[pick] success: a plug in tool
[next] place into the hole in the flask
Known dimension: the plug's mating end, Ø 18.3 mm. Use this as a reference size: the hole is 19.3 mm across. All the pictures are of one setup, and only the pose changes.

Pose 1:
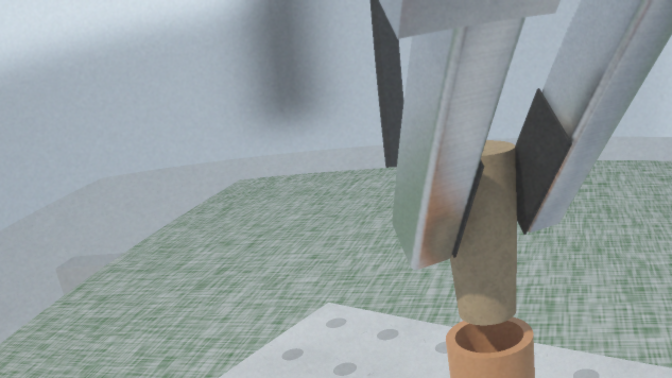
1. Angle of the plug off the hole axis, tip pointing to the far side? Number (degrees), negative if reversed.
0

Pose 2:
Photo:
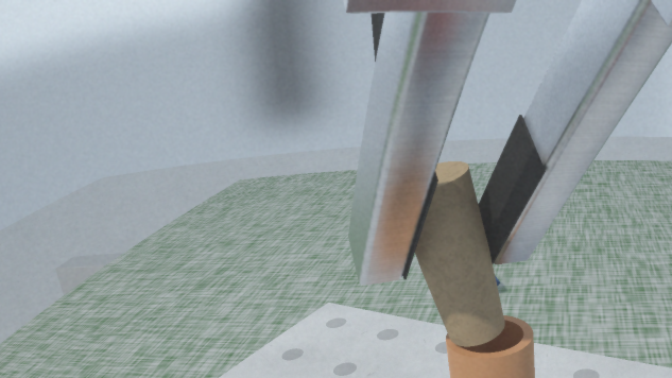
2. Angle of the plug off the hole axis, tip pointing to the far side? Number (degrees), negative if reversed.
4

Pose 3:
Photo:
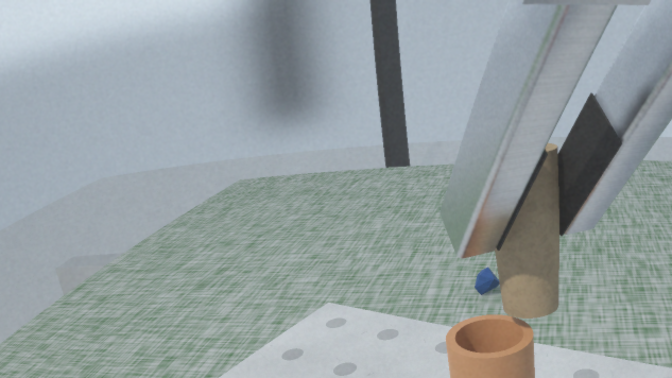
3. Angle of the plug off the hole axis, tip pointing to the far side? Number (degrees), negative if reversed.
-2

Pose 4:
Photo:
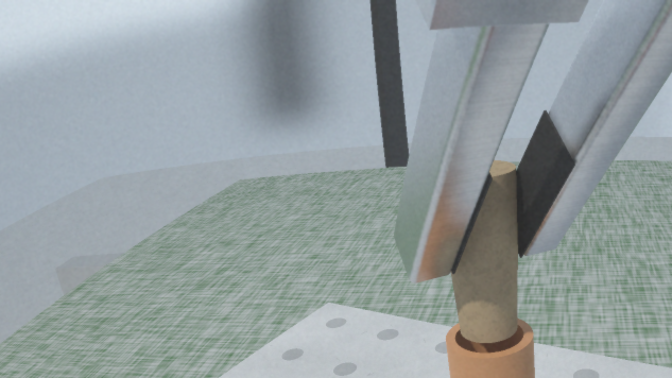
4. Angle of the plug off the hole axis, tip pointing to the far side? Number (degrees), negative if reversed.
0

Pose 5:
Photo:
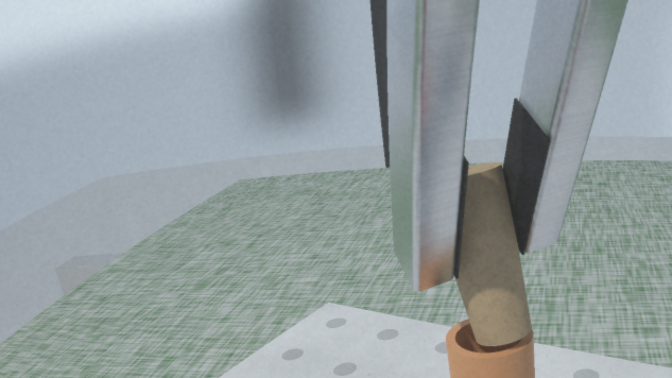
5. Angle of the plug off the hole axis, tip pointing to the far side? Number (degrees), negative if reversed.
-7

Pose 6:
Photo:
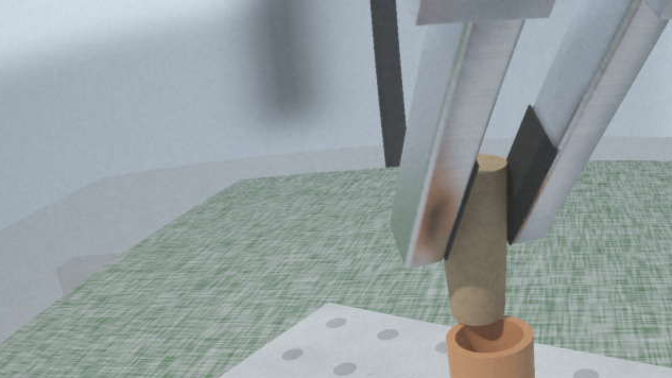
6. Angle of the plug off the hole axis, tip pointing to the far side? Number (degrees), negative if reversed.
4

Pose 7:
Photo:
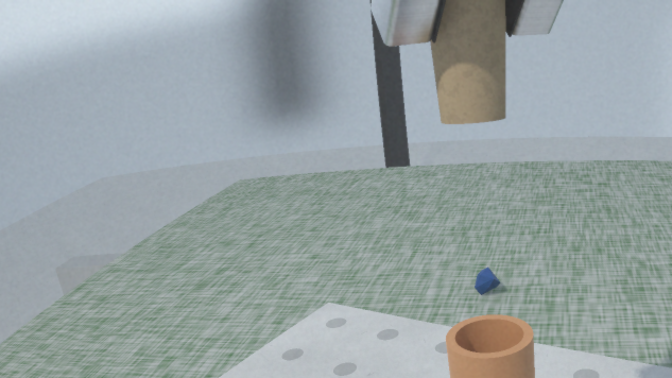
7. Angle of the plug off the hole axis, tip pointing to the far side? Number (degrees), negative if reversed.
-3

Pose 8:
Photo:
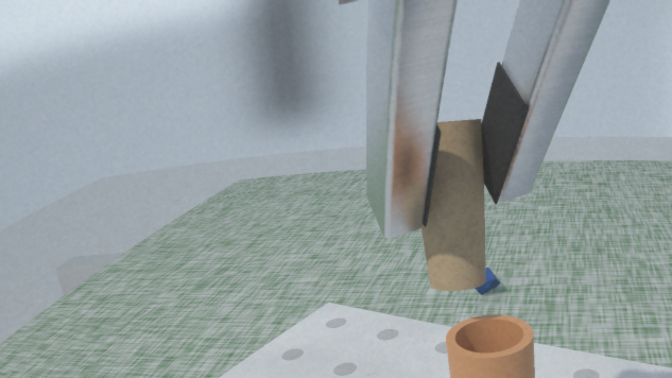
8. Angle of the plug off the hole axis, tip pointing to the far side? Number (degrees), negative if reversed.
-9
